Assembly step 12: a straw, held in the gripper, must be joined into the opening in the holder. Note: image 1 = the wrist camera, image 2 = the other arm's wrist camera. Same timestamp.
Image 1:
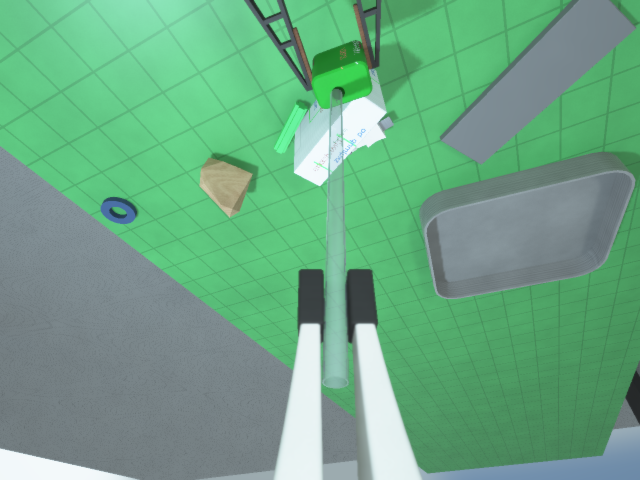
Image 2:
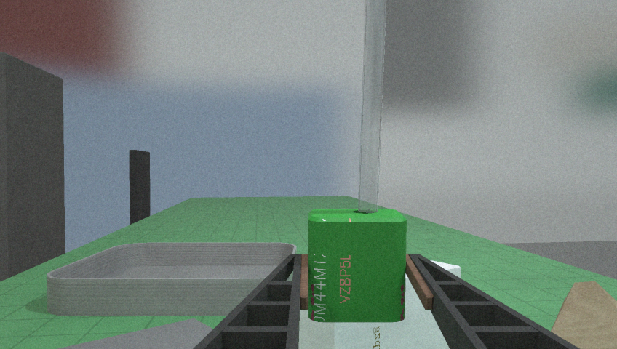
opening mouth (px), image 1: [338, 93]
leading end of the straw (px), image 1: [336, 94]
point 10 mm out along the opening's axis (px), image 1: [338, 101]
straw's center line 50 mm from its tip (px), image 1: [336, 141]
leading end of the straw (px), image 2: [367, 210]
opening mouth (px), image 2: [364, 211]
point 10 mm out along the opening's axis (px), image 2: [364, 182]
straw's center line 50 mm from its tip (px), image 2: [373, 60]
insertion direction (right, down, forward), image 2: [0.00, 1.00, 0.09]
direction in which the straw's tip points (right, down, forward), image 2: [-0.02, 0.99, 0.10]
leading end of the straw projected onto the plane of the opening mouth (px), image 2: [367, 211]
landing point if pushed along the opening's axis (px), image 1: [336, 94]
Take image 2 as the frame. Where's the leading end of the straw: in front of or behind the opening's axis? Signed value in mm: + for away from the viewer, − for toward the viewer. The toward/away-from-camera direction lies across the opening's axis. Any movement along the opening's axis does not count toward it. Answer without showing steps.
0.6
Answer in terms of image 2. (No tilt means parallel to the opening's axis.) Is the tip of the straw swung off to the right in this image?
No.
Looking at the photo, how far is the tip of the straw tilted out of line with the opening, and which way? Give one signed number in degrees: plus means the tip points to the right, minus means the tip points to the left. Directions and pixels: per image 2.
-2°
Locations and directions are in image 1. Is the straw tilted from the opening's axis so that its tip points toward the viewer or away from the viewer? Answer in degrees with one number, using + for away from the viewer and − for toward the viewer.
1
